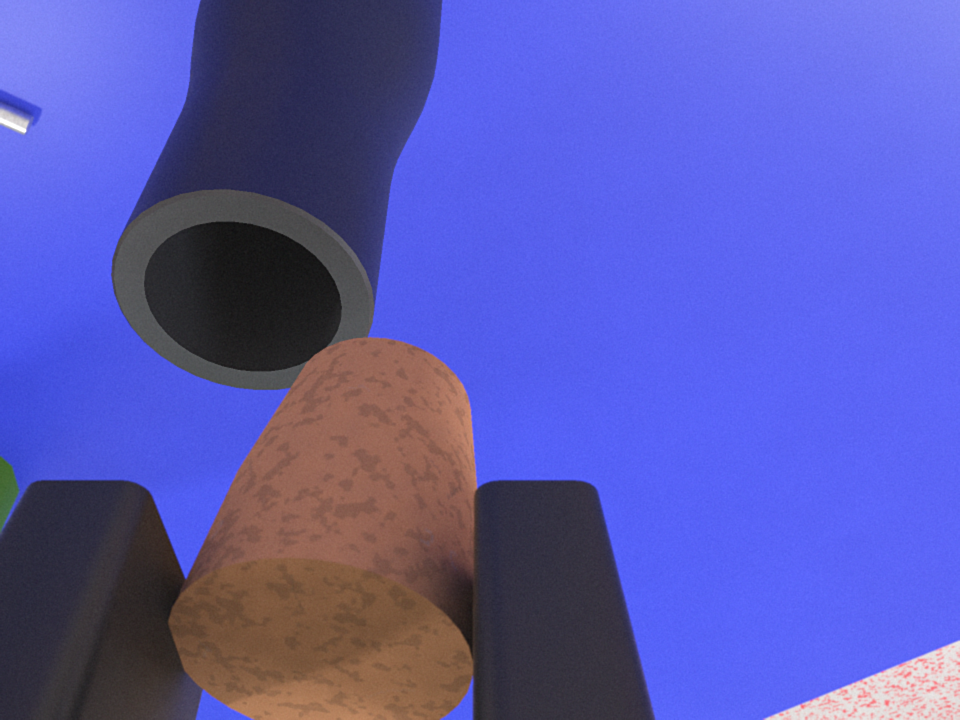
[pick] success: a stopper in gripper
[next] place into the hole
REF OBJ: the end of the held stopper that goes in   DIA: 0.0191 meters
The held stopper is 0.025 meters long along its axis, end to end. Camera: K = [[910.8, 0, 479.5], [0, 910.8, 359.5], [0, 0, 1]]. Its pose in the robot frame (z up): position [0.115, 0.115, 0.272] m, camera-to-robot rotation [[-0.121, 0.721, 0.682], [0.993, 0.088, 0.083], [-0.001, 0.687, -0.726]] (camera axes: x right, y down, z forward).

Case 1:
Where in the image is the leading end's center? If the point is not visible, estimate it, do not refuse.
(382, 408)
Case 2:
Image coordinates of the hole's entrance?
(244, 302)
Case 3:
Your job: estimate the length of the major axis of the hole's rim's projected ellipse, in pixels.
201
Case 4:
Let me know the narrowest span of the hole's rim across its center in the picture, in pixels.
144
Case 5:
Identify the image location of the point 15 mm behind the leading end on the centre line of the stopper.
(350, 539)
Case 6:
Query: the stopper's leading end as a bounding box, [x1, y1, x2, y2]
[295, 337, 470, 471]
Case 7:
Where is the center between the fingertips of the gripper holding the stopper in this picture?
(329, 578)
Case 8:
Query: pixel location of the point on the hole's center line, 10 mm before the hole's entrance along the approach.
(224, 370)
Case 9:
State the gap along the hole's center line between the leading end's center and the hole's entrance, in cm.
1.61
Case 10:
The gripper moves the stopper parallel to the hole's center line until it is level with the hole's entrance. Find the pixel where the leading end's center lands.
(395, 292)
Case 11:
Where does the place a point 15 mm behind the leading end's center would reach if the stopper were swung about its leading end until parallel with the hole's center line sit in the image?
(367, 551)
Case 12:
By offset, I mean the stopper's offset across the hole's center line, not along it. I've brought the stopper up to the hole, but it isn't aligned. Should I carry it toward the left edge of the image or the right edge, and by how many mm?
The left edge, 14.5 mm
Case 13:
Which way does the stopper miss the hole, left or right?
right
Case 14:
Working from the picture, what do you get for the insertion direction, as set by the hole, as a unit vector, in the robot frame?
[0.00, 0.00, -1.00]
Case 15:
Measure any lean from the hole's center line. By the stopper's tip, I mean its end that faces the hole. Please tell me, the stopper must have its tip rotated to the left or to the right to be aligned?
To the left.
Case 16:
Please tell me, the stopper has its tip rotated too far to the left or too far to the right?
Too far to the right.
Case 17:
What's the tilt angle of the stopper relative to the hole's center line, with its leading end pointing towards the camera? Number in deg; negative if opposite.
-4
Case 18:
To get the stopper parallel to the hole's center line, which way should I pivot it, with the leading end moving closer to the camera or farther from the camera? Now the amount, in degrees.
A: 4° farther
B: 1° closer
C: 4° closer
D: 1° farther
C
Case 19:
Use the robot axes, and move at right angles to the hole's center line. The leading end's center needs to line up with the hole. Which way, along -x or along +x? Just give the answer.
+x
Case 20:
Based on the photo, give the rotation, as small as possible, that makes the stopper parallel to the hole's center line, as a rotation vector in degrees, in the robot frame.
[-5, 5, 0]
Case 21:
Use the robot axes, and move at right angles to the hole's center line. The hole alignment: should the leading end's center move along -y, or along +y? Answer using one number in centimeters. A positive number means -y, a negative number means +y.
+1.52
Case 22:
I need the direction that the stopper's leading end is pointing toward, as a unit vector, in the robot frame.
[0.08, 0.09, -0.99]
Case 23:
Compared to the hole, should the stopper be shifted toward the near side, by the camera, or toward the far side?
Toward the far side, 5.3 mm.
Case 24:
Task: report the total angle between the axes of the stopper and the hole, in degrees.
7
